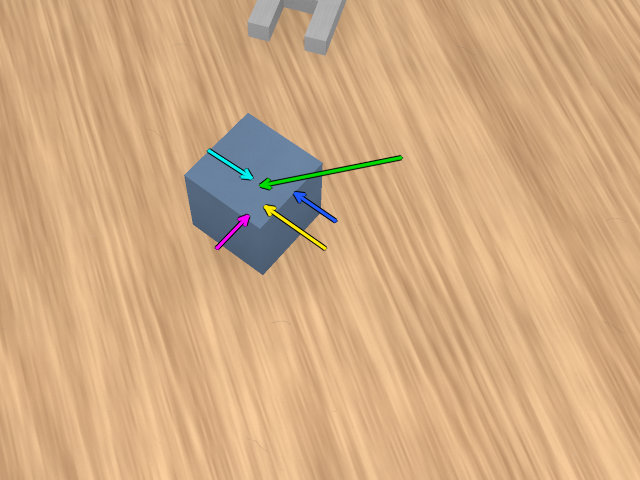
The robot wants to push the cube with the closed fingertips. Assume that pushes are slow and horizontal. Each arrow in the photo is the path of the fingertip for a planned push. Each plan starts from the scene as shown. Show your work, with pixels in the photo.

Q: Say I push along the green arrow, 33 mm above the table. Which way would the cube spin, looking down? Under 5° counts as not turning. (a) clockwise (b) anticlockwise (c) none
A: Center of mass: (255, 194)
Path: (400, 157) to (261, 185)
The line of the push goes through the center of mass.
The fingertip meets that side 38° from head-on, so it slides along it, and the force ends up left of the center of mass.
That turns it clockwise.
Answer: a

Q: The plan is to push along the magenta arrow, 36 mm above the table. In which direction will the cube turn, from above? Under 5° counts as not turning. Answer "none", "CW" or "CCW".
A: Center of mass: (255, 194)
Path: (217, 247) to (247, 216)
Looking along the push, its line passes 10 mm right of the center of mass.
Pushing on the right turns it counterclockwise.
Answer: CCW
